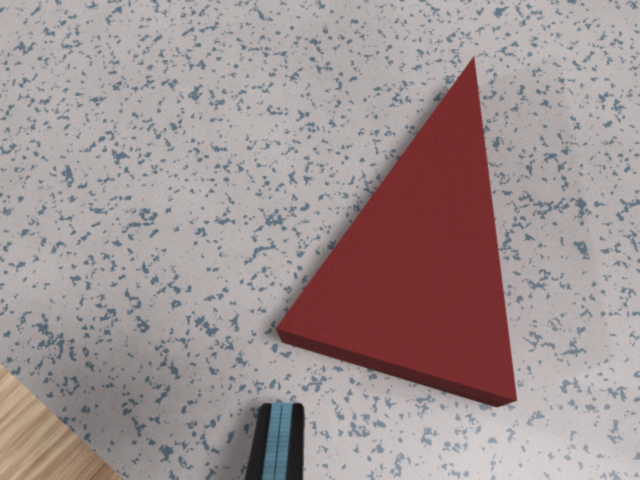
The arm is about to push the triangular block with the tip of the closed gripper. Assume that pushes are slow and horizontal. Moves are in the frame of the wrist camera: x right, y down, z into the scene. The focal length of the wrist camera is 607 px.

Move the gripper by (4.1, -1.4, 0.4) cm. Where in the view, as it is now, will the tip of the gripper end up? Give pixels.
(450, 347)

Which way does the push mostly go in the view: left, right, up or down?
right

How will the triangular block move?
It slides, and turns counterclockwise by about 20° (seen from above).
